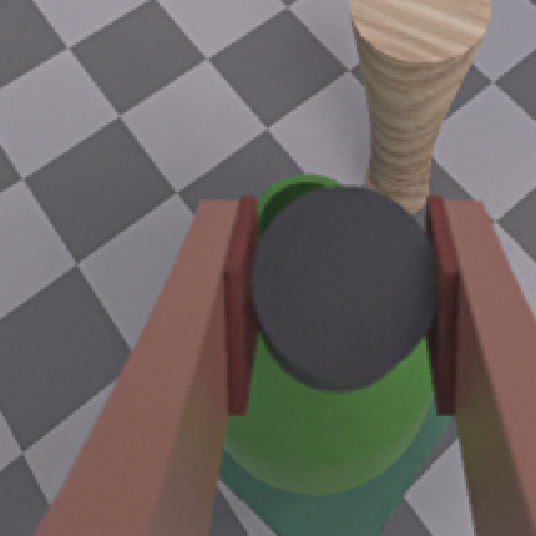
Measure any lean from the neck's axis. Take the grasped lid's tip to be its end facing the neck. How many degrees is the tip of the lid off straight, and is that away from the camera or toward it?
8°, away from the camera
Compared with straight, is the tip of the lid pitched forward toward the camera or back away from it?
The tip is pitched back away from the camera.
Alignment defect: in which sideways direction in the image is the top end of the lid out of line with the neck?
Right
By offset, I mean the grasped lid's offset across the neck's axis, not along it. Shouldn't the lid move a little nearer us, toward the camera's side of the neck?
No
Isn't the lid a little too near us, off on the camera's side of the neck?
Yes
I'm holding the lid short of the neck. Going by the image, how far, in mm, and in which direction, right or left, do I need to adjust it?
4 mm, left
